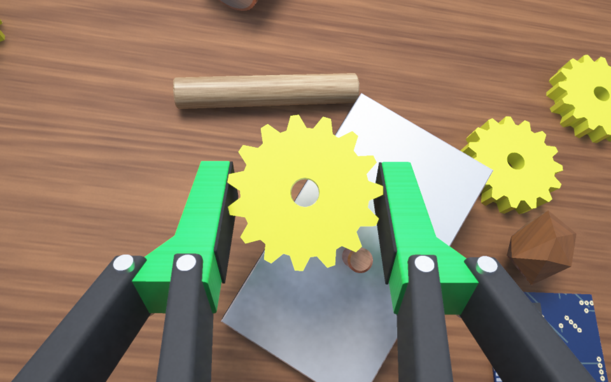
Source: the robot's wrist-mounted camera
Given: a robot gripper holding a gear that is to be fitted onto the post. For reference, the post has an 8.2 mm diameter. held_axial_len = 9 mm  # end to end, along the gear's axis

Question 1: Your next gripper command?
Tilt the gear's tail end 5° toward the top of the picture, pivoting on its leading end. Shift the gear 17.7 mm to the right and 21.2 mm toward the bottom of the picture. Then push it straight on.
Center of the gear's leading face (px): (305, 193)
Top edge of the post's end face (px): (360, 250)
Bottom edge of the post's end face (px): (360, 270)
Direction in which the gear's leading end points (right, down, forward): [0.00, 0.03, 1.00]
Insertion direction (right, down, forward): [0.01, 0.11, 0.99]
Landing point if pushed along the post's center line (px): (305, 194)
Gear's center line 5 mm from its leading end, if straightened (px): (304, 191)
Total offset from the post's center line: 27.6 mm
